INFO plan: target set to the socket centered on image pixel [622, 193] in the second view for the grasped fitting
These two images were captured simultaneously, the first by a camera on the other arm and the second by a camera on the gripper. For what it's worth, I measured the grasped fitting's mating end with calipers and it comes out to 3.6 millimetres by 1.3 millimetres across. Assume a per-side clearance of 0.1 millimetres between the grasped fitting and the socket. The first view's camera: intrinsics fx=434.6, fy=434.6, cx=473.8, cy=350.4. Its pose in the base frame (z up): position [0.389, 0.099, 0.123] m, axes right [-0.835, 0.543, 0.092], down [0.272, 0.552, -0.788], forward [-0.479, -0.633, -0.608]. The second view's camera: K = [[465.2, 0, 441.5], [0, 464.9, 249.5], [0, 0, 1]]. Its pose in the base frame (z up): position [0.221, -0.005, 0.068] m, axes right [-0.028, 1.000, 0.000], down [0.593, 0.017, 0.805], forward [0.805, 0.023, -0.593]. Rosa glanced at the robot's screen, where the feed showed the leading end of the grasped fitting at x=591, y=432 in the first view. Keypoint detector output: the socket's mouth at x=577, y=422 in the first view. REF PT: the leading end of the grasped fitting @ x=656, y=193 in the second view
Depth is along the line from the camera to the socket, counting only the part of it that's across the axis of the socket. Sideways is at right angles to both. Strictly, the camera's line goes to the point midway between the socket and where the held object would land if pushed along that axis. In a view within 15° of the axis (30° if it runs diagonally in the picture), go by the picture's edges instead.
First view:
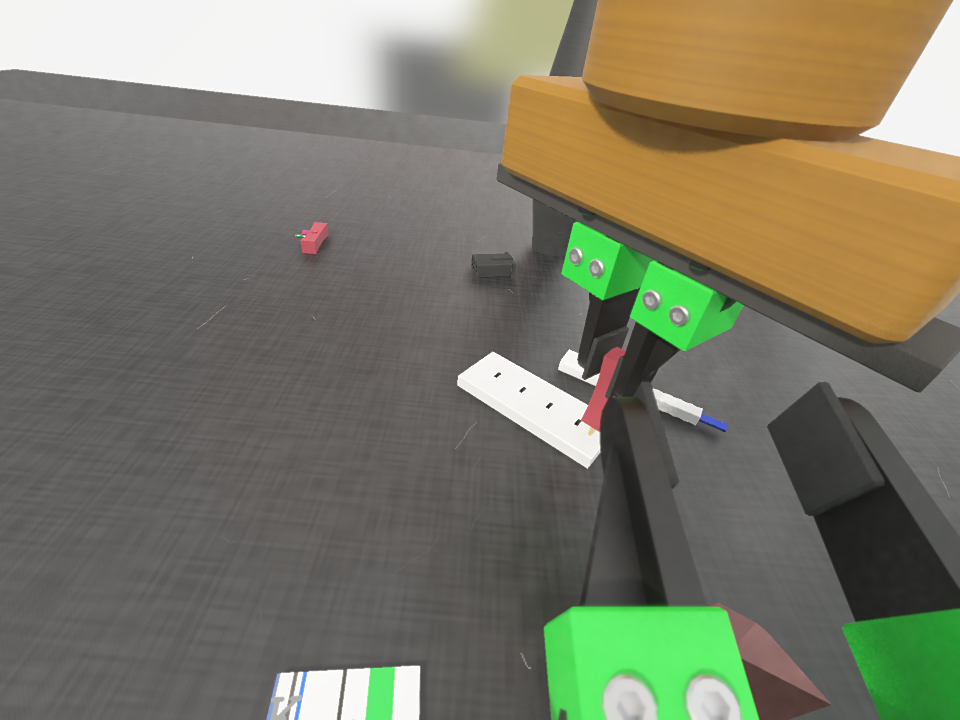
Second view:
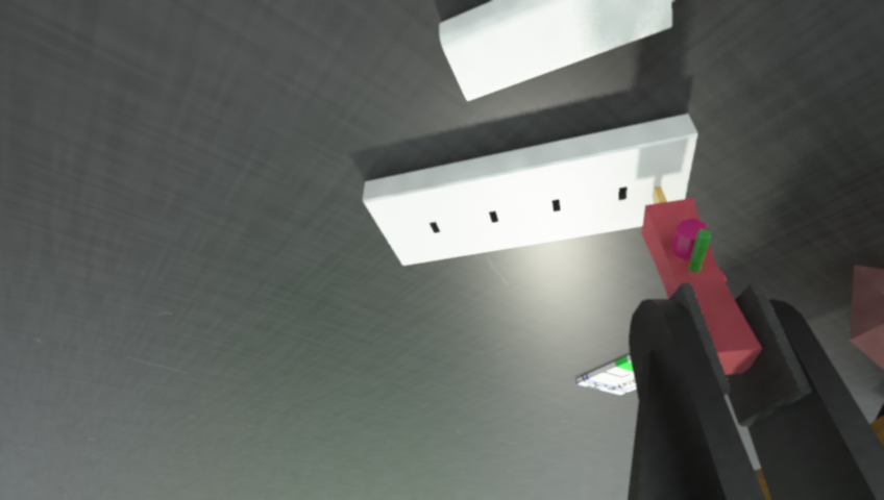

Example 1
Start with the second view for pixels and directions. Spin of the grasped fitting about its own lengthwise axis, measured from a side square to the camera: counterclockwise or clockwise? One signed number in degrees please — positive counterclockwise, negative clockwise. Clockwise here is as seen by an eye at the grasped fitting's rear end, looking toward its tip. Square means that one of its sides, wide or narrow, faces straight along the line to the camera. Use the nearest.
-19

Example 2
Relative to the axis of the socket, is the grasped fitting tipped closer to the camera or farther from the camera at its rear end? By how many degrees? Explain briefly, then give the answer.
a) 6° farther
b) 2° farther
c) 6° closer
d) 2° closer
Tip at x=656, y=193
30 mm back along its center line: x=711, y=332
If it were straight, that would be at x=709, y=335
The difference has a component of 2.7 px closer to the camera
At about 2.61 px/mm, that's 2.7 / 2.61 = 1.0 mm
Its rear end leans asin(1.0 / 30) = 2° that way, so its tip points farther from the camera
Final answer: d

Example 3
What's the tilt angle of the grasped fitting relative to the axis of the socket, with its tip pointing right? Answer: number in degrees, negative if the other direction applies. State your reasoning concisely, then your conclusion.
Tip at x=656, y=193
30 mm back along its center line: x=711, y=332
If it were straight, that would be at x=709, y=335
The difference has a component of 2.2 px right
At about 7.32 px/mm, that's 2.2 / 7.32 = 0.3 mm
Its rear end leans asin(0.3 / 30) = 1° that way, so its tip points left
Final answer: -1
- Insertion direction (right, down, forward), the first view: [-0.09, 0.79, 0.61]
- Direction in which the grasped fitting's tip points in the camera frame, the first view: [-0.12, 0.80, 0.58]
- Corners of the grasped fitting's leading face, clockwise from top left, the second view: x=653, y=187, x=661, y=185, x=659, y=198, x=652, y=200
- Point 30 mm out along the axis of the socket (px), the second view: x=667, y=335
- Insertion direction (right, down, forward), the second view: [0.00, -0.81, 0.59]
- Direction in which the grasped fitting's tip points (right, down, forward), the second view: [0.01, -0.78, 0.62]
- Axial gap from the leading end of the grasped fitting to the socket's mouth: 0.2 mm
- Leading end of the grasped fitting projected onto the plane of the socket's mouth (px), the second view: x=656, y=192
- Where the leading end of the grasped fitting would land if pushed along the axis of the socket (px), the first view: x=591, y=433
